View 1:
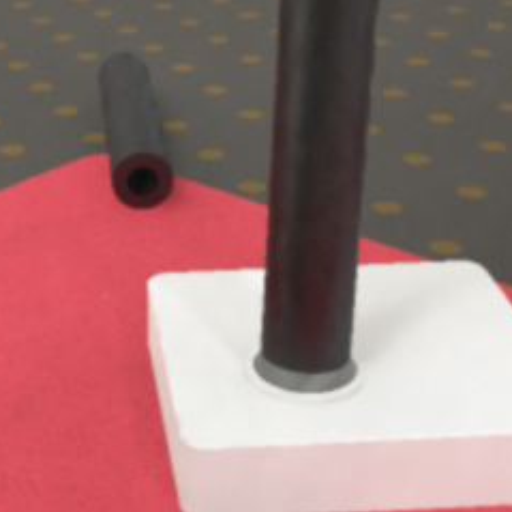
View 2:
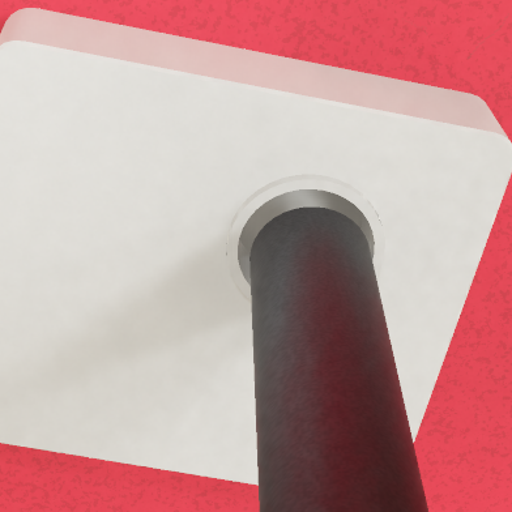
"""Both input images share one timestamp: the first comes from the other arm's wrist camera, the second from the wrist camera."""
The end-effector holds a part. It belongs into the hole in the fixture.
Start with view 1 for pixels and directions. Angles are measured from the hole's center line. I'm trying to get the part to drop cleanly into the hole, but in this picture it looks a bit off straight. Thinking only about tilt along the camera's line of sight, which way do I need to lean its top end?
Toward the camera

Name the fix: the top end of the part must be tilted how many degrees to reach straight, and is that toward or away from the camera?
2.0 degrees toward the camera
